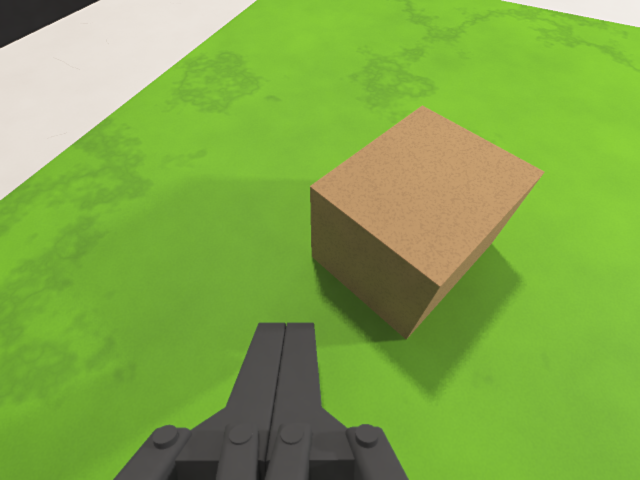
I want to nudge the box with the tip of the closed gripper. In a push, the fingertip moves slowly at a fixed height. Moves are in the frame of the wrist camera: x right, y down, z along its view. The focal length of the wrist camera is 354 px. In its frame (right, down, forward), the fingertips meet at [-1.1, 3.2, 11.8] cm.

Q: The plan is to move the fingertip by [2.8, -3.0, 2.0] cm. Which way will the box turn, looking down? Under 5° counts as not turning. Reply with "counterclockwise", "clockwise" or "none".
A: clockwise
